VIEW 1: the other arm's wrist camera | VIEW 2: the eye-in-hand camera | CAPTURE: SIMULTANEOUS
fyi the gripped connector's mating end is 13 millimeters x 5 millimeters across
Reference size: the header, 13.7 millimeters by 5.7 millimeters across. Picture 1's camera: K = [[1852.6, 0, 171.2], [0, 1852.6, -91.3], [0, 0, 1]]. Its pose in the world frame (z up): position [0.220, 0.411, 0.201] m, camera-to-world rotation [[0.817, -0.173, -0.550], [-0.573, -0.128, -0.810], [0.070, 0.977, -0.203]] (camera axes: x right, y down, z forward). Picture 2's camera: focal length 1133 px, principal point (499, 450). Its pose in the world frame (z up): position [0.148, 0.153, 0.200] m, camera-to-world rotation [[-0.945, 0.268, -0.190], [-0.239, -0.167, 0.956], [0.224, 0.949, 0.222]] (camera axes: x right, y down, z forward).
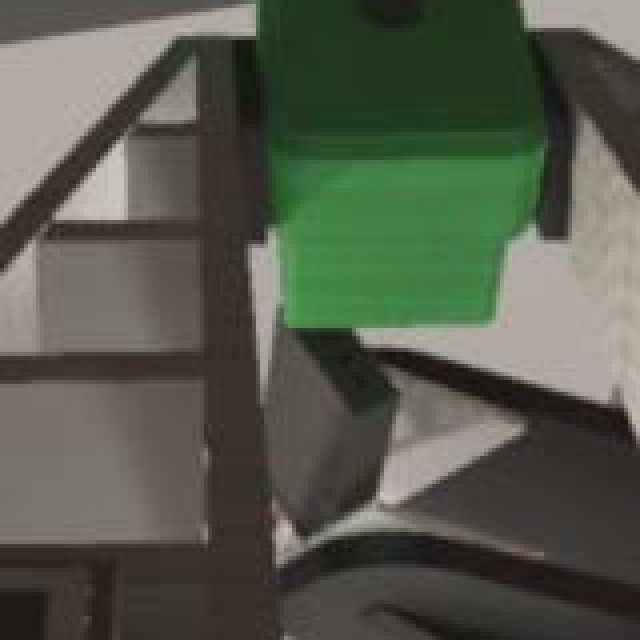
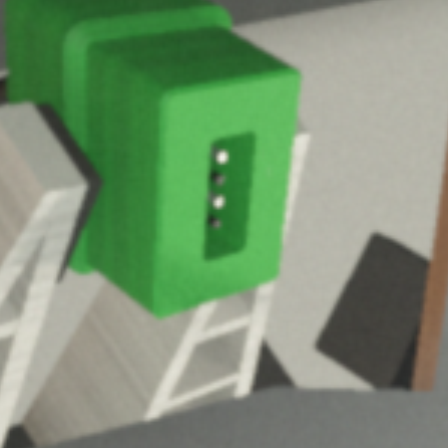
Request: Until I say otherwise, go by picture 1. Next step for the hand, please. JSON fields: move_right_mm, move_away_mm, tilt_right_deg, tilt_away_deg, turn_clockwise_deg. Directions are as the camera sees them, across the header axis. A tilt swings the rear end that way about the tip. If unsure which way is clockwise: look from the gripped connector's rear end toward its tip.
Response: {"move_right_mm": 2.3, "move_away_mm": 3.6, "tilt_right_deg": 4, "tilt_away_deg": 1, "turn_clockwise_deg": -30}

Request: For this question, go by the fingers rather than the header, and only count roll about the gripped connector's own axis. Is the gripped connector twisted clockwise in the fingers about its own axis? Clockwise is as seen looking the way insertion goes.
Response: Yes

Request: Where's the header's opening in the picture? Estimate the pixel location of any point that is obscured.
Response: (376, 205)

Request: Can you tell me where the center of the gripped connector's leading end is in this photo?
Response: (338, 348)

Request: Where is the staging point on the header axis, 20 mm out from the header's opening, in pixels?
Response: (364, 343)

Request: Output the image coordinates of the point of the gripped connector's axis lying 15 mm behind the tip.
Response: (321, 441)

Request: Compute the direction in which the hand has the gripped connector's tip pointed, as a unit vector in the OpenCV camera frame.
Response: [0.05, -0.74, -0.67]

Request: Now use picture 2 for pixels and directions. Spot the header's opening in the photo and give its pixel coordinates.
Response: (229, 198)

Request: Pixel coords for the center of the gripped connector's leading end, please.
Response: (354, 293)

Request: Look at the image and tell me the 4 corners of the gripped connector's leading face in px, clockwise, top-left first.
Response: (371, 229), (396, 239), (337, 353), (310, 347)

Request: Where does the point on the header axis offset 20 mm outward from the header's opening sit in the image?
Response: (367, 292)

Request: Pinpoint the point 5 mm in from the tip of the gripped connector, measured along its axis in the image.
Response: (392, 316)

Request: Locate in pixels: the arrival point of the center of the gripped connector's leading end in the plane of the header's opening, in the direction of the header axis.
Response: (248, 220)

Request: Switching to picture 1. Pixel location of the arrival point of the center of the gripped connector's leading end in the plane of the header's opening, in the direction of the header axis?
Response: (346, 237)
